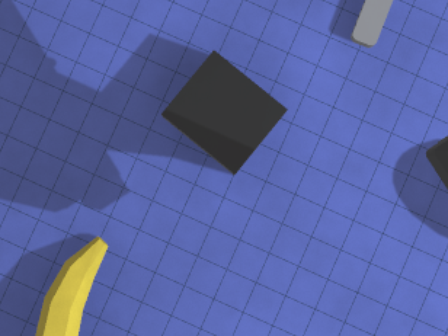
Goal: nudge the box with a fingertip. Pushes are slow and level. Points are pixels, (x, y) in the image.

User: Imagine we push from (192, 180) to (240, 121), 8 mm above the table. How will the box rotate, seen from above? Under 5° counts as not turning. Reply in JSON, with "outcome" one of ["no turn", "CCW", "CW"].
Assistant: {"outcome": "CCW"}
